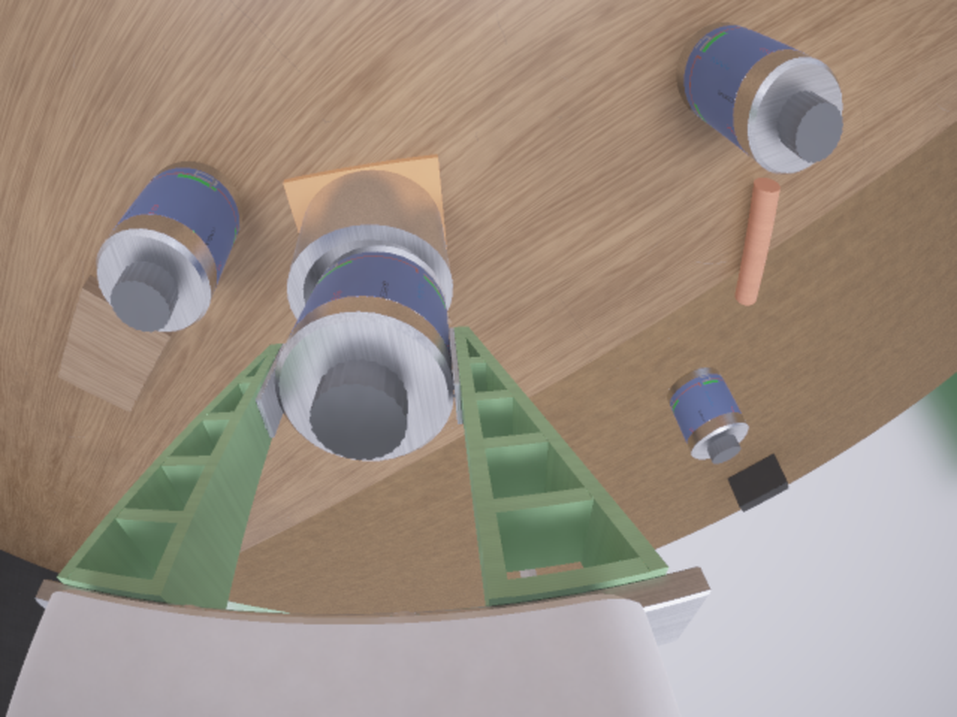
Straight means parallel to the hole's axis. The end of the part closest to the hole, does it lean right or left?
It leans right.
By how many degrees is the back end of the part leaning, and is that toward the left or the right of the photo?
5°, toward the left.
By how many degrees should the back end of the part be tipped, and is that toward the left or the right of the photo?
5°, toward the right.
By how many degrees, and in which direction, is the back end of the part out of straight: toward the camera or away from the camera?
17°, toward the camera
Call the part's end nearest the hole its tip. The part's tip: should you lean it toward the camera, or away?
toward
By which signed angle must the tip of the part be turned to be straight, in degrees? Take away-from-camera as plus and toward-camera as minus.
-17°
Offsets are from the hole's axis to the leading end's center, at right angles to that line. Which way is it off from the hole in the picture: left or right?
Right
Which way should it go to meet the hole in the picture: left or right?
Left
